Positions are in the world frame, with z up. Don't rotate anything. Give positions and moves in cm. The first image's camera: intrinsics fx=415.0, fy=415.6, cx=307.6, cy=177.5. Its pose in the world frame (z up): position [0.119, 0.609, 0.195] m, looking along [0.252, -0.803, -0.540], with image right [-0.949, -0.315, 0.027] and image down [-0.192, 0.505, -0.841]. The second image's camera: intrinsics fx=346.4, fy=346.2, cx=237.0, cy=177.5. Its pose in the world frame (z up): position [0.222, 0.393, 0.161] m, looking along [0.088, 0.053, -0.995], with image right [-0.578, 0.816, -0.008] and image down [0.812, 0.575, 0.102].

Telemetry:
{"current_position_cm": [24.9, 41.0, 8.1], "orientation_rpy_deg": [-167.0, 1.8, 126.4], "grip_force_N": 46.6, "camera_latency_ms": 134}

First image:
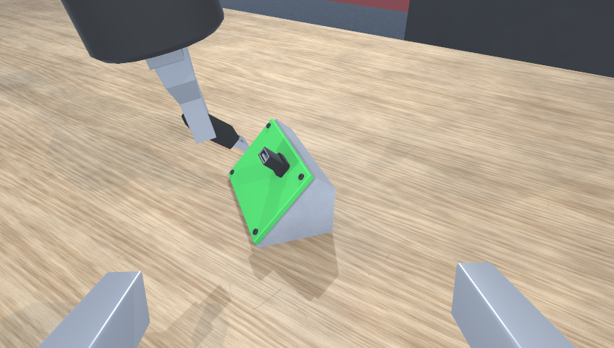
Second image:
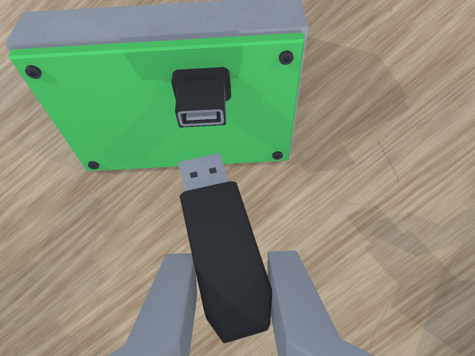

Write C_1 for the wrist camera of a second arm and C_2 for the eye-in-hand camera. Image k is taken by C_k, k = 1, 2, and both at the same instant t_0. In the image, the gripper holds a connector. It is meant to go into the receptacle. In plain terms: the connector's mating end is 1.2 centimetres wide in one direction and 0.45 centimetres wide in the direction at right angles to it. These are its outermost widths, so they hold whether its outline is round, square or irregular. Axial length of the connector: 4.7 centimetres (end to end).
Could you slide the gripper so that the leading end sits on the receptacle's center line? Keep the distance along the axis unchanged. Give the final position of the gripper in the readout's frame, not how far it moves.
[24.9, 41.0, 8.1]
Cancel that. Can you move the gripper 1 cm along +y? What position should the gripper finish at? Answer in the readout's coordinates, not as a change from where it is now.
[24.9, 42.0, 8.1]
